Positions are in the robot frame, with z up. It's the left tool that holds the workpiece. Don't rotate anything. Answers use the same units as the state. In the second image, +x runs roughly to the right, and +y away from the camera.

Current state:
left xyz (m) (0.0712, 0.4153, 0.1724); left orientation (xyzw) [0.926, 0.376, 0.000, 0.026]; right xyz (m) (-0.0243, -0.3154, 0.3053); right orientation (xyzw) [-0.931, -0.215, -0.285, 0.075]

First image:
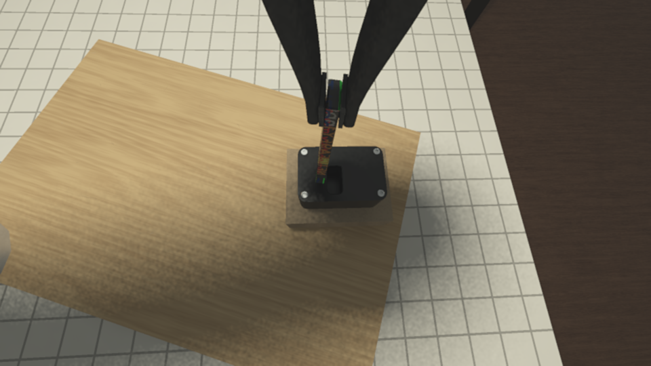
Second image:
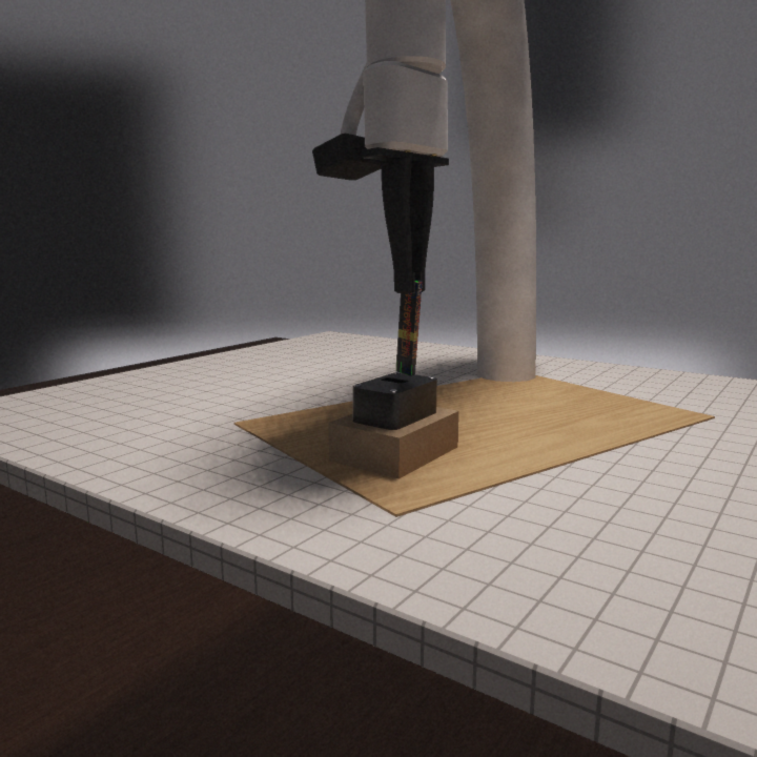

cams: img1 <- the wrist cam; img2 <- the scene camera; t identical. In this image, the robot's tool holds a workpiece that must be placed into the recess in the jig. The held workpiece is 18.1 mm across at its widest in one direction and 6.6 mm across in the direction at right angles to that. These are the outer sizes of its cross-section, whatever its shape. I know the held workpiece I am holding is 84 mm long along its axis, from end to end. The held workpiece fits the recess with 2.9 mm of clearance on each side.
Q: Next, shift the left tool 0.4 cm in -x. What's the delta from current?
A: (-0.0040, 0.0000, 0.0000)
